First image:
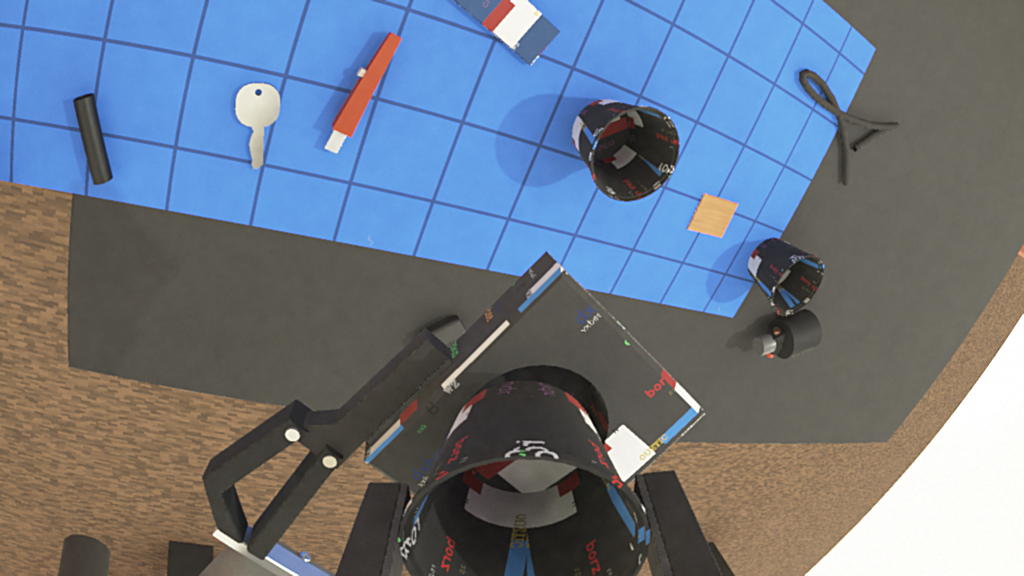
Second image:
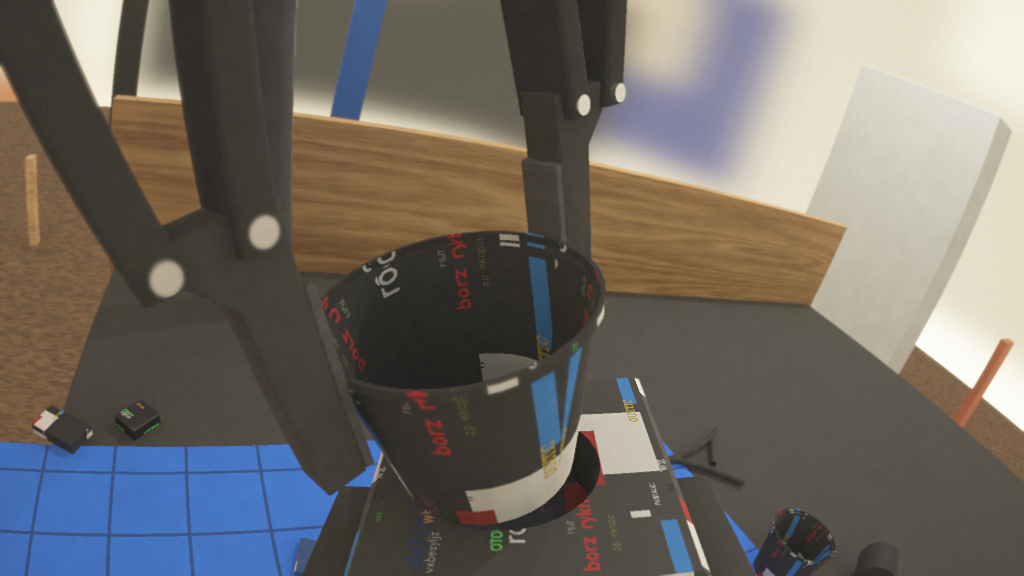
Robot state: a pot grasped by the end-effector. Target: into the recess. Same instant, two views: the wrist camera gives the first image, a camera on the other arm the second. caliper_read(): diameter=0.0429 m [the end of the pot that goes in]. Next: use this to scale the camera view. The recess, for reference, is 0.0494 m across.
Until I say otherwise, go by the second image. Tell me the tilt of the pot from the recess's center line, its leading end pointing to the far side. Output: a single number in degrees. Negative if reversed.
9
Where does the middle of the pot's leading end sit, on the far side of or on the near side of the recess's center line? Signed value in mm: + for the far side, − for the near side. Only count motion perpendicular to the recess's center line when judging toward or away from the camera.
-2.0
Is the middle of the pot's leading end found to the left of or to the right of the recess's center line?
left
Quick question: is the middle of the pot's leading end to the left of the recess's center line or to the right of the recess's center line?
left
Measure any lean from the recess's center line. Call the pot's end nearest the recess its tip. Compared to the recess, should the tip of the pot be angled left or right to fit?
Left.
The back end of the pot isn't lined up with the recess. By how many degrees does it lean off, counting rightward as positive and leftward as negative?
-5°
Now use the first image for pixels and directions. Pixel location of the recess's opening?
[533, 435]
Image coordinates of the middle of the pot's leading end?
[522, 440]
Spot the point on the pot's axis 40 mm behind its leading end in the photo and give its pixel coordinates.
[524, 533]
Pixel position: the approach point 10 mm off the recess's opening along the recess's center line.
[540, 453]
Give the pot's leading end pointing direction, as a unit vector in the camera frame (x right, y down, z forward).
[0.01, -0.36, 0.93]
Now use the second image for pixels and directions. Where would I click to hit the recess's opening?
[502, 463]
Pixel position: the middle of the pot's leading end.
[486, 456]
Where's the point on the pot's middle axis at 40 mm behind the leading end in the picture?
[459, 322]
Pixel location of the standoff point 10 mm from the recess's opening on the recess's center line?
[501, 431]
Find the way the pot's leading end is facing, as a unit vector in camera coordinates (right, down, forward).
[0.12, 0.86, 0.50]
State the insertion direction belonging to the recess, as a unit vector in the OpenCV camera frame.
[0.03, 0.93, 0.35]
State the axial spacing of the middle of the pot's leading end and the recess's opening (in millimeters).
4.1 mm
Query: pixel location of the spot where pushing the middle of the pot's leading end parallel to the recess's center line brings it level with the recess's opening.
[487, 468]
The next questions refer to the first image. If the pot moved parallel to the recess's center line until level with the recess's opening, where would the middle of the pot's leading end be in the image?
[520, 433]
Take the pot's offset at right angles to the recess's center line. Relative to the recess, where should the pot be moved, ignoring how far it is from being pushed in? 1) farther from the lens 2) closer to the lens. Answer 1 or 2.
1
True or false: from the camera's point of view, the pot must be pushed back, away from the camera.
True
